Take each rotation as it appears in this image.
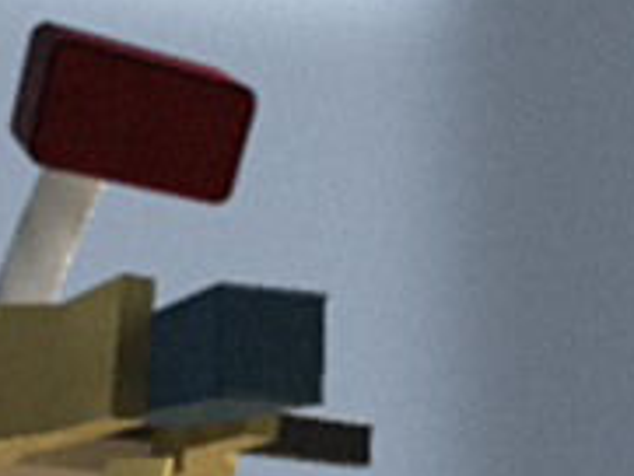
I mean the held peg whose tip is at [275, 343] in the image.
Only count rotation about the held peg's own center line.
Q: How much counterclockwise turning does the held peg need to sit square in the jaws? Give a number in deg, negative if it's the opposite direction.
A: -4
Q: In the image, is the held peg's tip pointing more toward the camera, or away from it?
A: Toward
